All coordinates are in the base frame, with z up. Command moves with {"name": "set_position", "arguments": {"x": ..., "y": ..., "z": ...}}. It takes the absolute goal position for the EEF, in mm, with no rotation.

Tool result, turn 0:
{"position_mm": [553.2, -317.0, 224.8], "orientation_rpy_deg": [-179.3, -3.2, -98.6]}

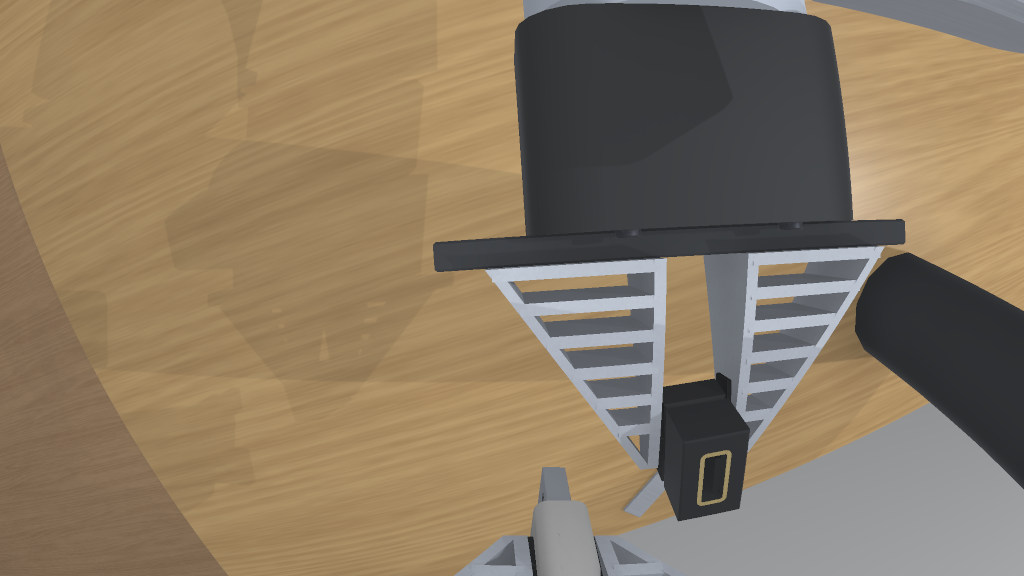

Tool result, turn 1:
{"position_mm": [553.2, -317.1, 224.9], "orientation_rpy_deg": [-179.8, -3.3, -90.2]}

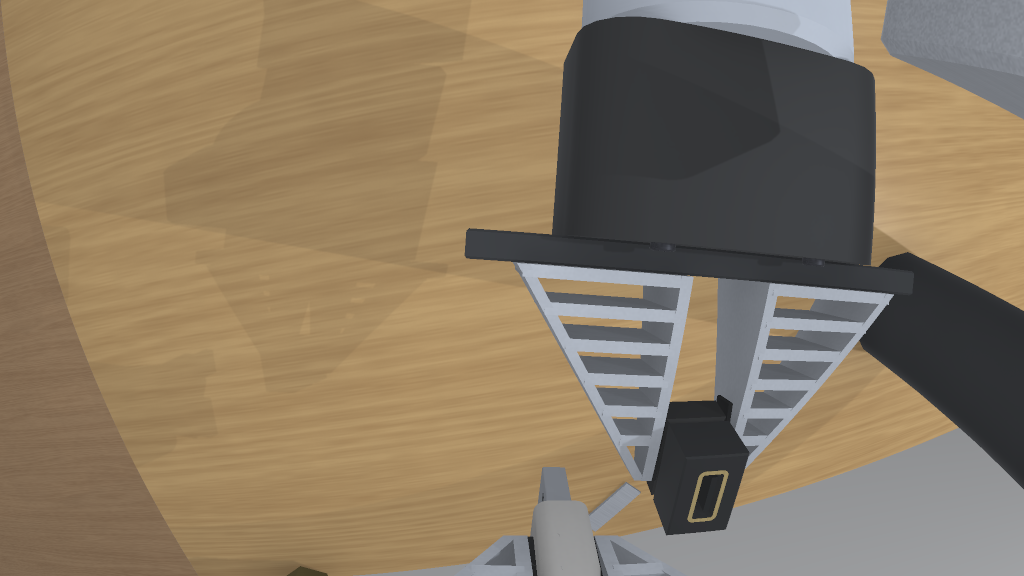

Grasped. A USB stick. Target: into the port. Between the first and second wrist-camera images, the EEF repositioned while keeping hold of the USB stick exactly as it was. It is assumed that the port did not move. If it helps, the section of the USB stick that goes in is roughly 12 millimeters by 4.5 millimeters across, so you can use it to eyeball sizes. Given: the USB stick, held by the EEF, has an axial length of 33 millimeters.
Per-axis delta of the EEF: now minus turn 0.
[0.0, -0.1, 0.1]

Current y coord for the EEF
-317.1 mm
